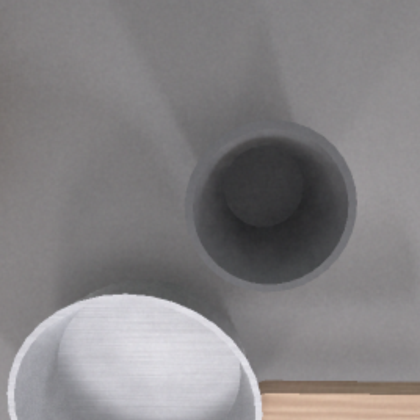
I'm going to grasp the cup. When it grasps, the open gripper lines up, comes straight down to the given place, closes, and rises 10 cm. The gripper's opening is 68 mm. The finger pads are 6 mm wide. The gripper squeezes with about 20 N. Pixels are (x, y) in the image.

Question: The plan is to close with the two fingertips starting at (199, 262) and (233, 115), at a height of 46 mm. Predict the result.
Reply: It slips out as the fingers close.
